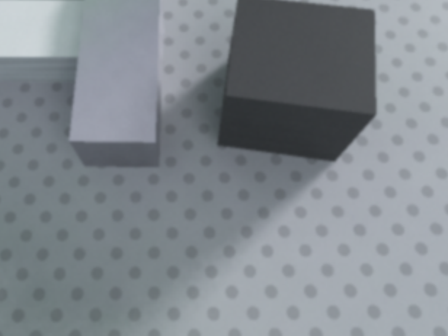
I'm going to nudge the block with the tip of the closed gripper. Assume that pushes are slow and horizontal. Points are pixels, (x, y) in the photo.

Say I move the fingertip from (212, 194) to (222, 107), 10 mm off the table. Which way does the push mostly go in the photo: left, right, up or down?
up

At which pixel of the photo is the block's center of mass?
(289, 83)

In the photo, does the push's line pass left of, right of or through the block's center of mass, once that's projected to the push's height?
Left of it

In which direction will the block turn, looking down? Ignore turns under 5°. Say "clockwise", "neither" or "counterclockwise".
clockwise
